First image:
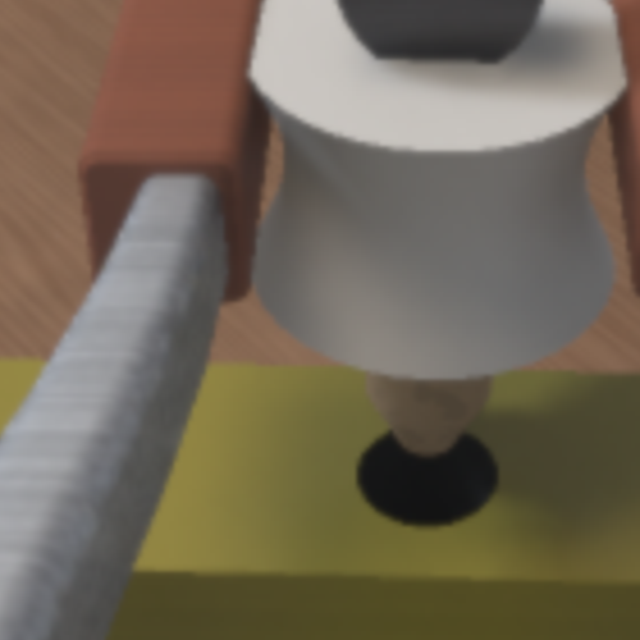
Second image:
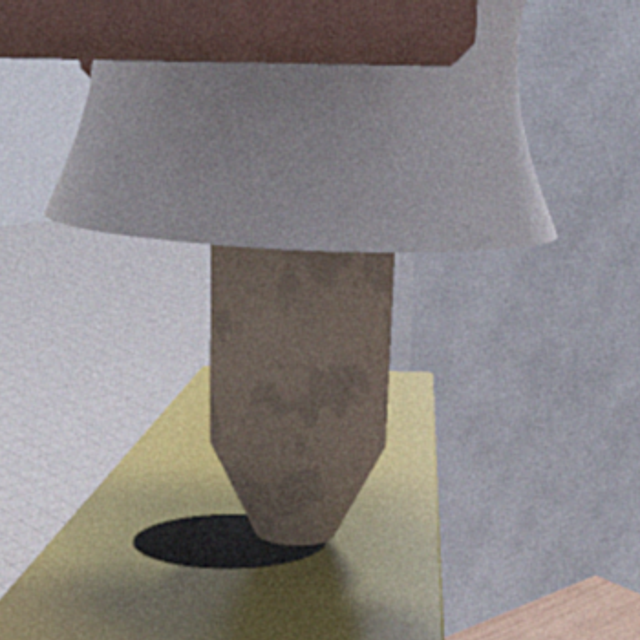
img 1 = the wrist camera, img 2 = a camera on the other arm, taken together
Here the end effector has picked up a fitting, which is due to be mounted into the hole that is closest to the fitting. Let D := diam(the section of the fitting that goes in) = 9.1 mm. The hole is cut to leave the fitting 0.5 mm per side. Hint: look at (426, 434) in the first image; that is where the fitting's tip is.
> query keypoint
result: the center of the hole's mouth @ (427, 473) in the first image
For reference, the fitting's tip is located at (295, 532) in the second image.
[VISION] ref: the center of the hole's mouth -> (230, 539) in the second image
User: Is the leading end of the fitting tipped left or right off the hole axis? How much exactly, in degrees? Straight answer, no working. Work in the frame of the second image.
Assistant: left, 1°
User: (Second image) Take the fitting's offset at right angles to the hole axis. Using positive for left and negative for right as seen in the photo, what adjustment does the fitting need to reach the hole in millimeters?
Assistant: +3.4 mm
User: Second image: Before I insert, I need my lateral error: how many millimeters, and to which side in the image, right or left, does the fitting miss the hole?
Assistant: 3.4 mm, right
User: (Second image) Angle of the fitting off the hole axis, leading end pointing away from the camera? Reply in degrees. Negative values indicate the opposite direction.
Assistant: 1
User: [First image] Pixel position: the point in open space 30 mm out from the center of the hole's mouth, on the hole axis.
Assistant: (428, 125)
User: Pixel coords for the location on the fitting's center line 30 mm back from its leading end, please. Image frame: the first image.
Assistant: (437, 84)
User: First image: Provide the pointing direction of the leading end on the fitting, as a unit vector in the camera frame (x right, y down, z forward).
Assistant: [-0.02, 0.87, 0.49]
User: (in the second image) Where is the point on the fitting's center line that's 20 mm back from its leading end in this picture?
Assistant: (306, 139)
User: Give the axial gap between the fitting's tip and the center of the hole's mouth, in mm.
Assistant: 0.5 mm
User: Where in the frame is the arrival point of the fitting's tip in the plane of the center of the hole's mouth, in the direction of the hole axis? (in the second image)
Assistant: (295, 541)
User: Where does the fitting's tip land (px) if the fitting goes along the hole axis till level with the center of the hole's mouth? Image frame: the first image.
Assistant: (426, 438)
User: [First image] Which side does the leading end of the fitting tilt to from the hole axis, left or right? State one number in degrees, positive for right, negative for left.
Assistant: -1
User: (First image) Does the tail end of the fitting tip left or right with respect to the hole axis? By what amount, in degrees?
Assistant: right, 1°
